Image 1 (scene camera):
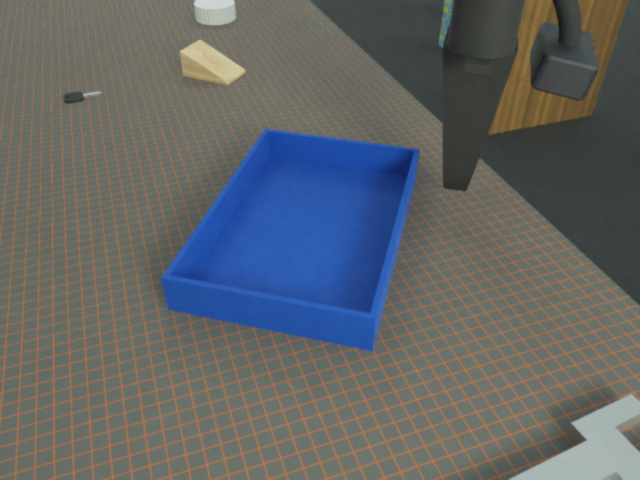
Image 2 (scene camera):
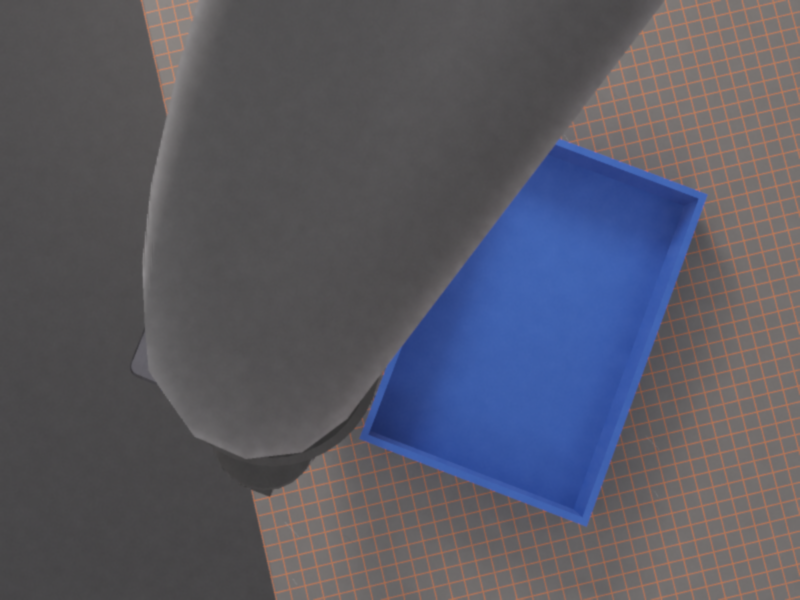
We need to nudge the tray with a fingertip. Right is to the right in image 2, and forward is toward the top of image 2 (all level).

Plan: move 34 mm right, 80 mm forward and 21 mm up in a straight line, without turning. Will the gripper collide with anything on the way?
No
